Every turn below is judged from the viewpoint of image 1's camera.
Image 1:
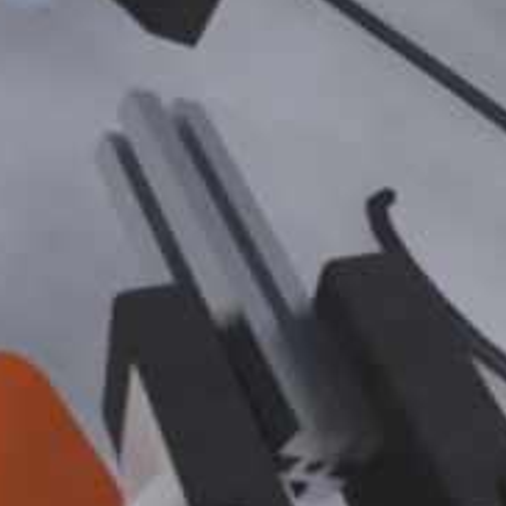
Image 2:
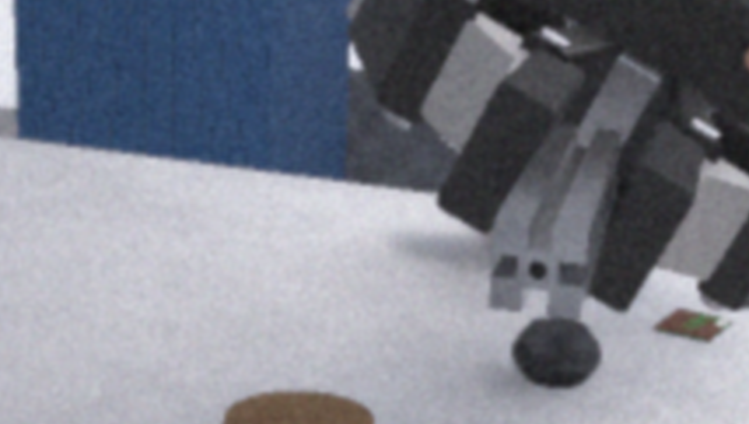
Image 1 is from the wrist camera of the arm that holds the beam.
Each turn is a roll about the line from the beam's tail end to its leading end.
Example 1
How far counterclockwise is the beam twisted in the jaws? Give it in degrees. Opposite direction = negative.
-24
